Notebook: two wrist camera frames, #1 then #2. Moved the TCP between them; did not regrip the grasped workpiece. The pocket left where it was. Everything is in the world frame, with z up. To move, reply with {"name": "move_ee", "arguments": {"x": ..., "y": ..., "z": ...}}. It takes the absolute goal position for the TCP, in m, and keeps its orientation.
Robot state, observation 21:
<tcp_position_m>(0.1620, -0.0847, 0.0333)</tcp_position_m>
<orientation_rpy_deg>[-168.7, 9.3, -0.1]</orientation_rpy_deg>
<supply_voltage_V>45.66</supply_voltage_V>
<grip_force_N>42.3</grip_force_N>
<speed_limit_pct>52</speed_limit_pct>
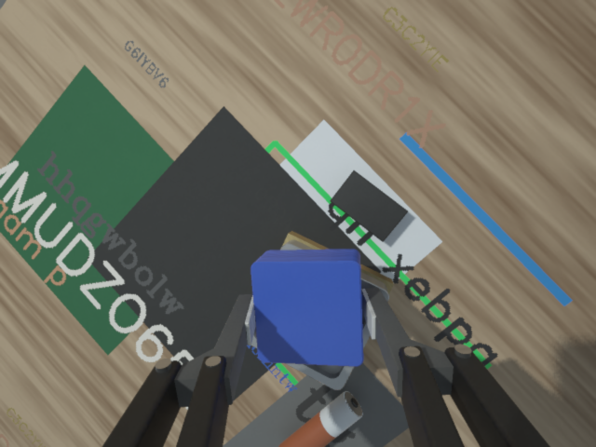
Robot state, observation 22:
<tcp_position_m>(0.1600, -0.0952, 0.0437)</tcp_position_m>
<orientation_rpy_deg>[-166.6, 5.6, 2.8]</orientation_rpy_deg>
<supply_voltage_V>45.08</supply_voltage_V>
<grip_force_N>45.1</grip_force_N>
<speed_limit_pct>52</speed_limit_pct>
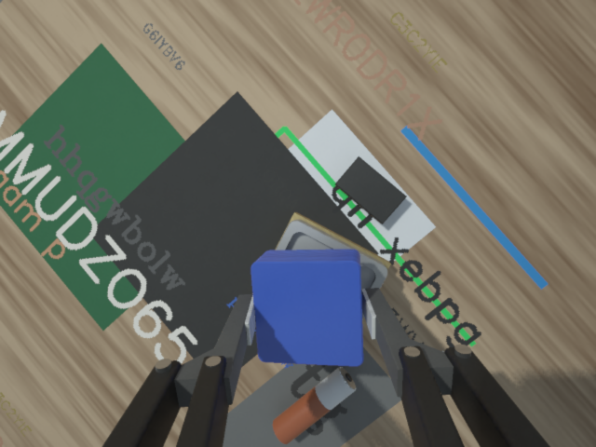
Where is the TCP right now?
(0.1600, -0.0952, 0.0437)
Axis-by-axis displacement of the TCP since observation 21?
(-0.0020, -0.0105, 0.0104)
